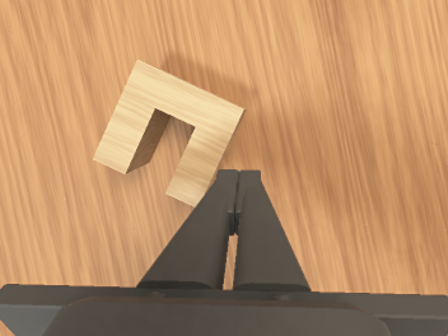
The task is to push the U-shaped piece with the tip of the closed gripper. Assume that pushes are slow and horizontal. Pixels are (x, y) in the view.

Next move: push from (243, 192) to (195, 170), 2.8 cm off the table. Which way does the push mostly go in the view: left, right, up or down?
left

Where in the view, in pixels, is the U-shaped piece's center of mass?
(179, 126)

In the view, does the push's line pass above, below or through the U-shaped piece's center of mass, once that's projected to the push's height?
Below it

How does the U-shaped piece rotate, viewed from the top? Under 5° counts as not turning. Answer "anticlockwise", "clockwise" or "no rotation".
clockwise
